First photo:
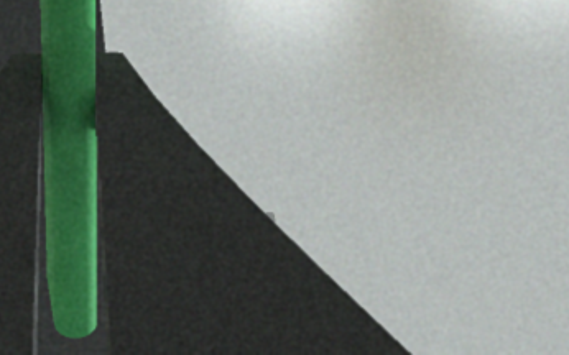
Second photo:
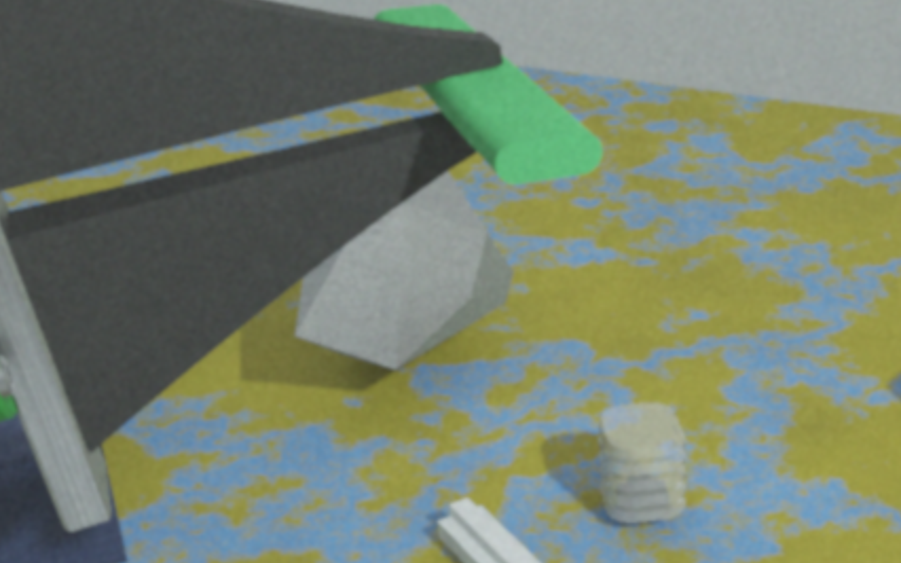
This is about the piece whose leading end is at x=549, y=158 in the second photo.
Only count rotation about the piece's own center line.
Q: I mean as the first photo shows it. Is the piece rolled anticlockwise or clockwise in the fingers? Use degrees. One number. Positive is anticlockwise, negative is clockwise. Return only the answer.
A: +7

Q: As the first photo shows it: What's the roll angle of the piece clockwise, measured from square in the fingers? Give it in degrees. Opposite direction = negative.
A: -7

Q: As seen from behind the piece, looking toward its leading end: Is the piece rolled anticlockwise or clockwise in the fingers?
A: anticlockwise
